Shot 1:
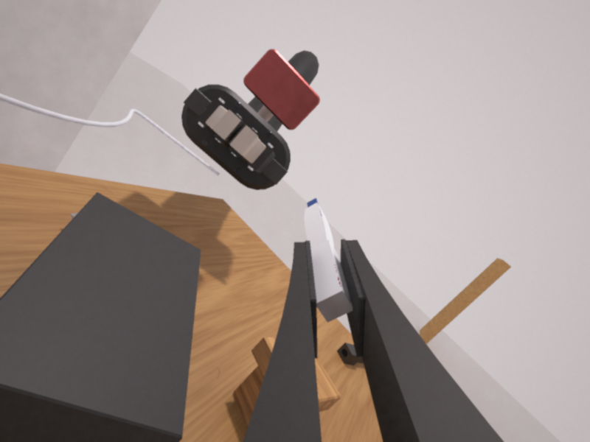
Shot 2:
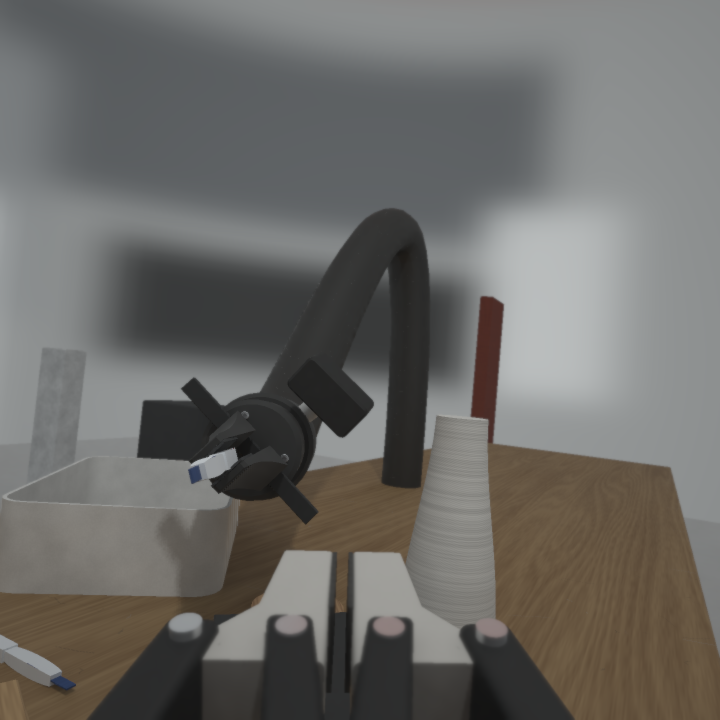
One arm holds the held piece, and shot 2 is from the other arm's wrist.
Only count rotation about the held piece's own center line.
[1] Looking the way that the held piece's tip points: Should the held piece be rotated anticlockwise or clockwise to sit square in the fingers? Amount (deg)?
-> 28 degrees clockwise
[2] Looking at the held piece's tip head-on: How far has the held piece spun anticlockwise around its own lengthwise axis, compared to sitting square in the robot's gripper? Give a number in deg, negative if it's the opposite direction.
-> -28
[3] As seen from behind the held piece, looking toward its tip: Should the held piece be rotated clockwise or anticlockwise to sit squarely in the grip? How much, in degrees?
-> 28 degrees clockwise
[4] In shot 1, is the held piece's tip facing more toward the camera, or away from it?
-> away
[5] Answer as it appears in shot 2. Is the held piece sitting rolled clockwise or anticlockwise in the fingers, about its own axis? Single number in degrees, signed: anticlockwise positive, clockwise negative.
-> -28
